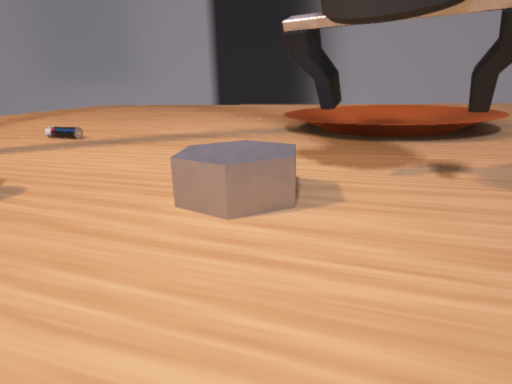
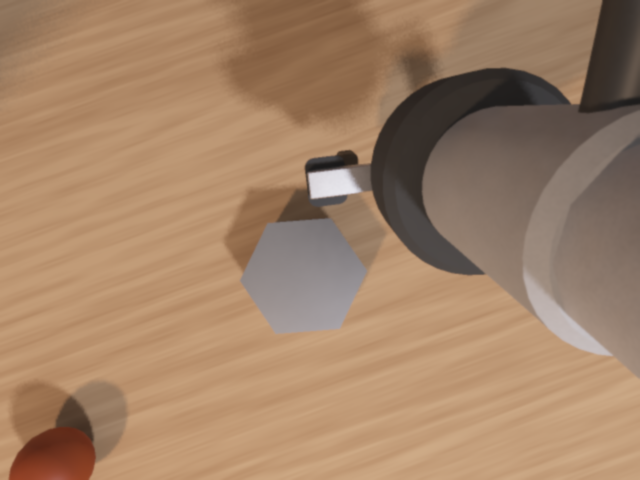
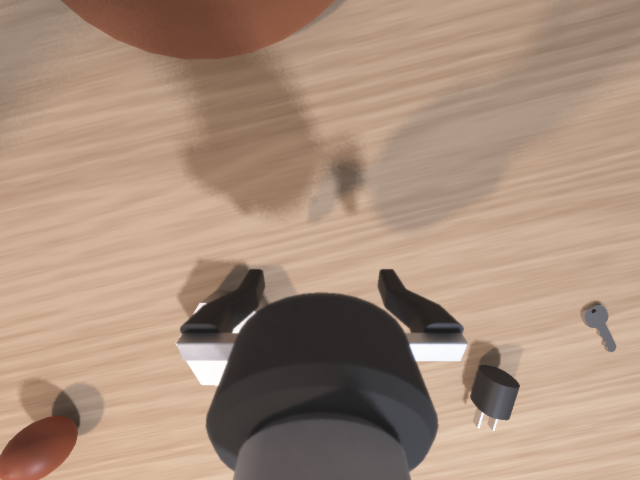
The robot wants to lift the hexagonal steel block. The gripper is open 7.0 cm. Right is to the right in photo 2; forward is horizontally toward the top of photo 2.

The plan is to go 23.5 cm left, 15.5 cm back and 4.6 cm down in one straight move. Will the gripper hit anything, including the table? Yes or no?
Yes
